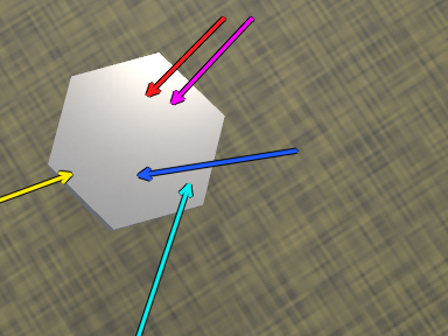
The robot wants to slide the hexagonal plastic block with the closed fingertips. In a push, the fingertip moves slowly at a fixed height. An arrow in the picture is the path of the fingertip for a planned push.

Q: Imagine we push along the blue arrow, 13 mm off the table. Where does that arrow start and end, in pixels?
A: From (295, 150) to (140, 175)

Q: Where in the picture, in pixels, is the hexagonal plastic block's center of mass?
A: (132, 147)

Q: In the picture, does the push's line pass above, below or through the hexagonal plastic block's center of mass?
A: Below it

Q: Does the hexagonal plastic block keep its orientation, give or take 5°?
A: No.
